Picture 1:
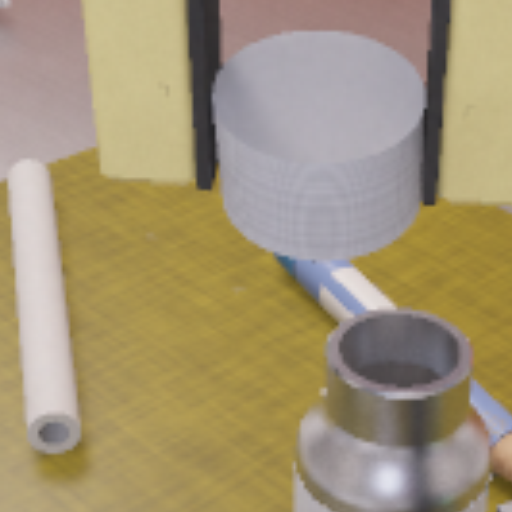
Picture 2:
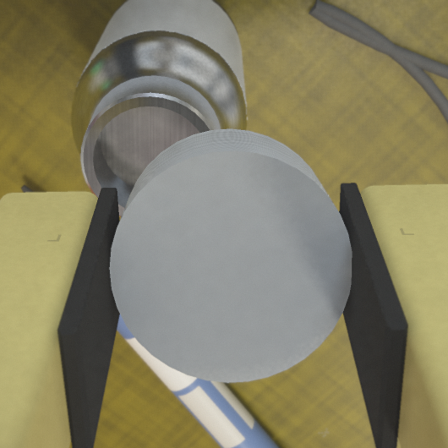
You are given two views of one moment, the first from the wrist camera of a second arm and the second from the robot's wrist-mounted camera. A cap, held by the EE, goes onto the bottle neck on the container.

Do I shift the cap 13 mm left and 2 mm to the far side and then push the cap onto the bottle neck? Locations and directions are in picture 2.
Not yet. Tilt the cap's rear end 11° to the far side, pivoting on its leading end. Then make that move, and guide it straight on.
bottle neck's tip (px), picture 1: [400, 349]
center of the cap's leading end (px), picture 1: [322, 193]
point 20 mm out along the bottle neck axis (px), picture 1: [406, 244]
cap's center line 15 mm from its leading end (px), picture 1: [320, 111]
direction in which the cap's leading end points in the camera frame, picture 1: [-0.07, 0.62, 0.78]
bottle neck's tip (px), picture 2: [151, 162]
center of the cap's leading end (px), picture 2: [227, 232]
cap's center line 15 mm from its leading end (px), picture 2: [230, 263]
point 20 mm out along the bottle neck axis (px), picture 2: [141, 211]
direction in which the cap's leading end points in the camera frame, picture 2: [0.01, -0.26, 0.97]
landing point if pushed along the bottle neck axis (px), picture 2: [226, 159]
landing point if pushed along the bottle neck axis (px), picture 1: [320, 345]
